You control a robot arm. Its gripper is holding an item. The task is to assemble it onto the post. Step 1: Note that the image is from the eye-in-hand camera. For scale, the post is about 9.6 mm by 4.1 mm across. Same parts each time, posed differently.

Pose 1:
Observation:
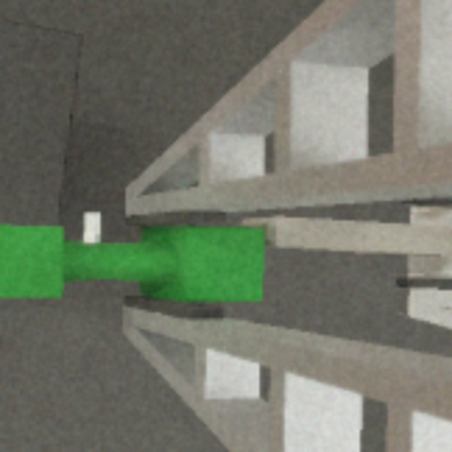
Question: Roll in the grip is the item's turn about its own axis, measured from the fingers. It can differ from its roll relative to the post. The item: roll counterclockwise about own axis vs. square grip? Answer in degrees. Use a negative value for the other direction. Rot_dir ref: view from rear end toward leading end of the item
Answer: 0
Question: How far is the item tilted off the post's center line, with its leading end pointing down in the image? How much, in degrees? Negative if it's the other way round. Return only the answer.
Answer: -2
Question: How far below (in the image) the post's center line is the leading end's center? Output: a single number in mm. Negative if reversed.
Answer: 4.7
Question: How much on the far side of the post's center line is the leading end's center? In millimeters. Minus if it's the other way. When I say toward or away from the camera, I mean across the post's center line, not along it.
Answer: 1.2
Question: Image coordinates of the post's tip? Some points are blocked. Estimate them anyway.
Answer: [252, 231]
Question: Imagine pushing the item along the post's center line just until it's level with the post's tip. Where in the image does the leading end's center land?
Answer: [246, 263]
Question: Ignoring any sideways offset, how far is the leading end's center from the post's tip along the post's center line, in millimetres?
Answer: 1.9 mm

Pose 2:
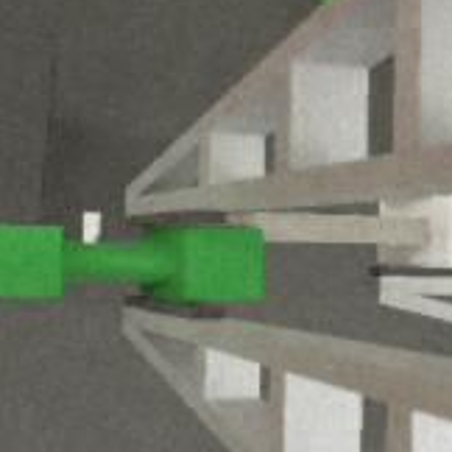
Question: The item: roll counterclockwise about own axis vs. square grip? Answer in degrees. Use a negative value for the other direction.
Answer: 0
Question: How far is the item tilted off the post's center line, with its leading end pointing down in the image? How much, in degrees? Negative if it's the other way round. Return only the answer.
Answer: 0
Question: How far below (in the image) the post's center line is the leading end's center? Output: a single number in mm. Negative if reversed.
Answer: 5.3
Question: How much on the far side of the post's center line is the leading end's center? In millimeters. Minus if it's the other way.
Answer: -4.1
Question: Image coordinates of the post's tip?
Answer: [232, 226]
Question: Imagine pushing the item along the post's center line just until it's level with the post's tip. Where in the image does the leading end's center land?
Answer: [245, 263]
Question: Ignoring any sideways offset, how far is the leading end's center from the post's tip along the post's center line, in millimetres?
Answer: 1.7 mm

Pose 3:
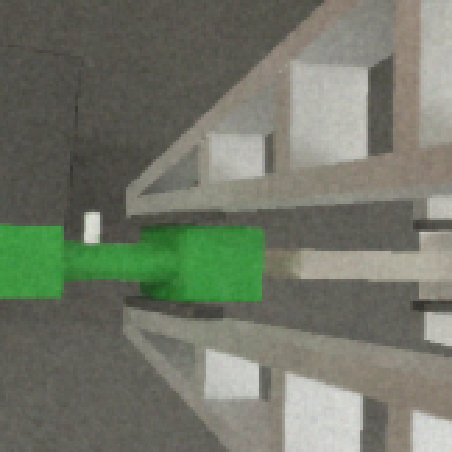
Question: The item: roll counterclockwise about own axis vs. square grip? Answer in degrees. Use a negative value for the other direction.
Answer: 0
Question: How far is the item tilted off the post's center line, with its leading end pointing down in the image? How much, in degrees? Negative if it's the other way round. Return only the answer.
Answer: 0
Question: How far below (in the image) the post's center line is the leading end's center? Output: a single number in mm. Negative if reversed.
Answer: 0.0
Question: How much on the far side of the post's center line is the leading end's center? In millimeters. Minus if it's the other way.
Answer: 0.0
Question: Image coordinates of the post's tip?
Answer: [276, 263]
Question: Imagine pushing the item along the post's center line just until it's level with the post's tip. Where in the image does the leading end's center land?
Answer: [276, 263]
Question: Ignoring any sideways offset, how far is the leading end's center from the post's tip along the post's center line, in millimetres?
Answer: 6.8 mm

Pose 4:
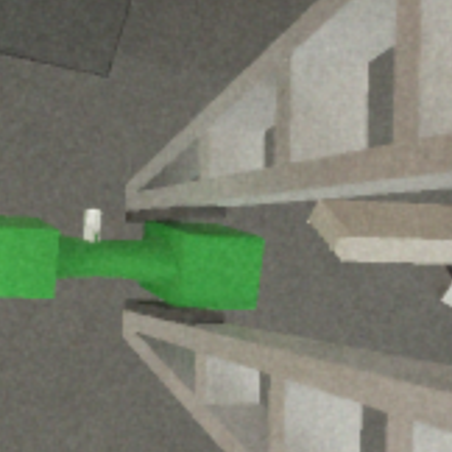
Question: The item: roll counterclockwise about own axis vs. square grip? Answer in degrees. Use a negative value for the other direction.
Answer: -9
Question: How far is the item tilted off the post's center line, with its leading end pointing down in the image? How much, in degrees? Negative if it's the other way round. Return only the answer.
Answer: 1
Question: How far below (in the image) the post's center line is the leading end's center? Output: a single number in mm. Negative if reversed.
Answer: 5.4
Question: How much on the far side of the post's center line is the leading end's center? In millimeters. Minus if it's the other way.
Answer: 4.6
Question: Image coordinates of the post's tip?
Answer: [323, 229]
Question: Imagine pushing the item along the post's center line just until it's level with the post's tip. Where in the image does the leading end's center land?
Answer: [303, 265]
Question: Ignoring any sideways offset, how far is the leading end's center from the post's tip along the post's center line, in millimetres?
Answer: 11.1 mm

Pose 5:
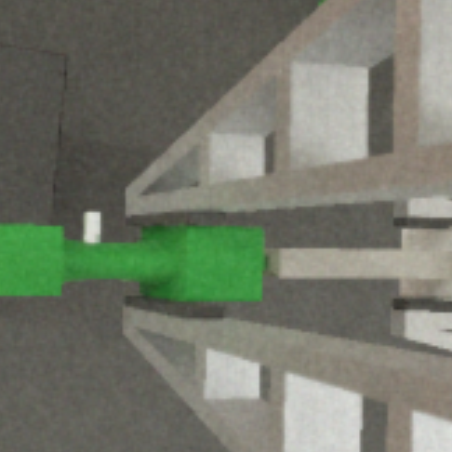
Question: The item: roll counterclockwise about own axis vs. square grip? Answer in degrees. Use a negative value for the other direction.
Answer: 0
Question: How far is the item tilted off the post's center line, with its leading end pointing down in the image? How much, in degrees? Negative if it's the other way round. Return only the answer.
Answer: 0
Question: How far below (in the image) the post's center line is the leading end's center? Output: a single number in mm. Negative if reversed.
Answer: 0.3
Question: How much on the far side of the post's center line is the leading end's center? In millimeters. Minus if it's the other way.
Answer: -0.2
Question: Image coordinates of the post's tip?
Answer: [255, 261]
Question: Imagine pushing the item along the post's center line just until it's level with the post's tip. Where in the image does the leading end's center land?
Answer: [255, 263]
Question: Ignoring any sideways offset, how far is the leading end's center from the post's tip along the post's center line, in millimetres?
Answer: 3.4 mm

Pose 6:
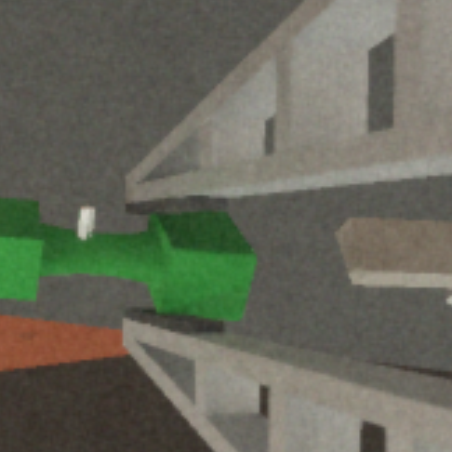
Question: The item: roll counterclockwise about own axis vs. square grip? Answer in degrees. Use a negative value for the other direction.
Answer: -25
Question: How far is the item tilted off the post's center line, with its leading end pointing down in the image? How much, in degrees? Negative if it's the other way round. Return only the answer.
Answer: 2
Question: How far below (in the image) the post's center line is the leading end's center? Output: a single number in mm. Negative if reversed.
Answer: 2.7
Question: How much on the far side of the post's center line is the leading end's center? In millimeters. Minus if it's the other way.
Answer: -4.2
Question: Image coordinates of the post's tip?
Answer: [345, 250]
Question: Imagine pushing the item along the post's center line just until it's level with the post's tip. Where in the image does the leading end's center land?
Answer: [361, 268]
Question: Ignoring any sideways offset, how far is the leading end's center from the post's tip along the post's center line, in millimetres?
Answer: 20.0 mm

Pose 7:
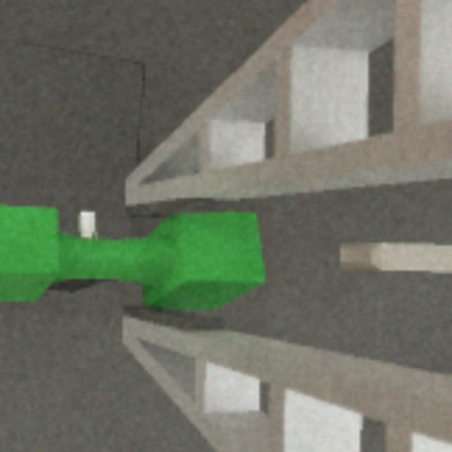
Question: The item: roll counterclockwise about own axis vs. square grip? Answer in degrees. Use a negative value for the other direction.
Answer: 19
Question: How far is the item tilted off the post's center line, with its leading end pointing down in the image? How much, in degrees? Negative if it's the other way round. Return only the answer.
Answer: 1
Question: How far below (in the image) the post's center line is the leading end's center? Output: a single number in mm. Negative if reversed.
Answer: 1.5
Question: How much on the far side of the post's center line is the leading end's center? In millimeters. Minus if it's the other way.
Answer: -4.6
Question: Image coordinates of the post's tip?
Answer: [355, 256]
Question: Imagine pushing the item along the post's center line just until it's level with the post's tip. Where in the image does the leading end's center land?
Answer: [374, 266]
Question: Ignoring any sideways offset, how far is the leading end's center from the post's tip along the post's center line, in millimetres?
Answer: 23.3 mm

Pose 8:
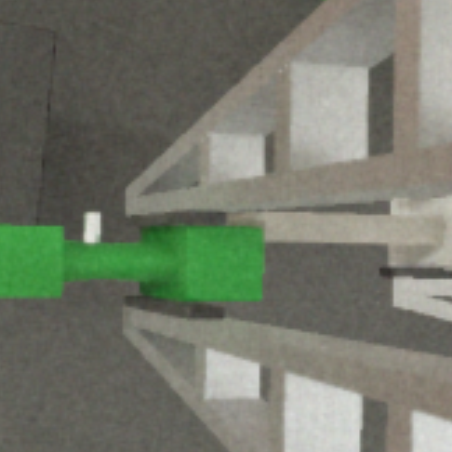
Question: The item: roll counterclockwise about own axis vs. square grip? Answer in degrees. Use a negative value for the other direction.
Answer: 0
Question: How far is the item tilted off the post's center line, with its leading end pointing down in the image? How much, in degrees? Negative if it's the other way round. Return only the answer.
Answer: 0
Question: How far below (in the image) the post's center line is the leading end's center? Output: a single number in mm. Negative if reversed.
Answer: 5.3
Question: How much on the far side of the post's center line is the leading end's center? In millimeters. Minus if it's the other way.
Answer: 0.4
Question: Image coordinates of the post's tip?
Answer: [240, 226]
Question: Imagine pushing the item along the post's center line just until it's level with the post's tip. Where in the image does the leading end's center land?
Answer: [238, 263]
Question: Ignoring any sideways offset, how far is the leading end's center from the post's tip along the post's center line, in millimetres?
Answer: 0.5 mm
